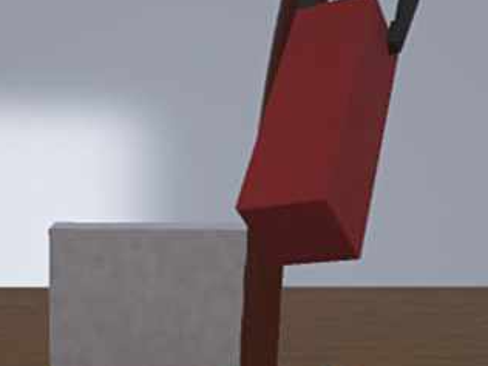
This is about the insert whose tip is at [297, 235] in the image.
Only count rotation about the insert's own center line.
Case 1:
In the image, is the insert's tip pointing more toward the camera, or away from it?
Toward
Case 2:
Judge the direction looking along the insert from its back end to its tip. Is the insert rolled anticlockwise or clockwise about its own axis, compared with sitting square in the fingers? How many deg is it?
10° clockwise
